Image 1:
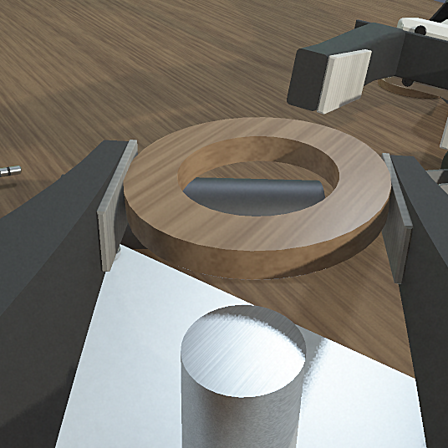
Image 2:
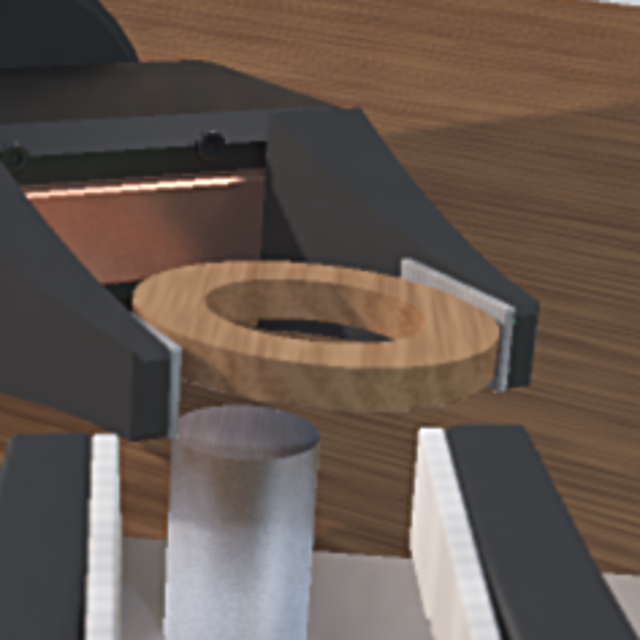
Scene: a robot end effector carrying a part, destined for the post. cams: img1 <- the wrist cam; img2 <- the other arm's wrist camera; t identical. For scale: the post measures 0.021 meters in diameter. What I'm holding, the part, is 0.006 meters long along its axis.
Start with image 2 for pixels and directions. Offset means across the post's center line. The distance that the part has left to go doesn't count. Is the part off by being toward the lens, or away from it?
Toward the lens, 16 mm.

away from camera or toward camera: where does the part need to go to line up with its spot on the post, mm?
away from camera, 16 mm

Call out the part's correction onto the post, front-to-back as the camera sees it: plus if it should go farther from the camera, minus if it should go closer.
+16 mm

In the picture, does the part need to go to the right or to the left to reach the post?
It needs to go to the left.

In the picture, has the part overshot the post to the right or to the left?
It has overshot to the right.

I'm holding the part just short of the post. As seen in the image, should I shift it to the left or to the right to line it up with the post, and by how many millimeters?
To the left, 8 mm

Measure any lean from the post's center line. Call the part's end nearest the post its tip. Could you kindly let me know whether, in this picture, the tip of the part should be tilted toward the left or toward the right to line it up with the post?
The tip should be tilted toward the right.

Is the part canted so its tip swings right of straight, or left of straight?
Left

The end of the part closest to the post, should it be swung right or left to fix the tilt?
It should be swung right.
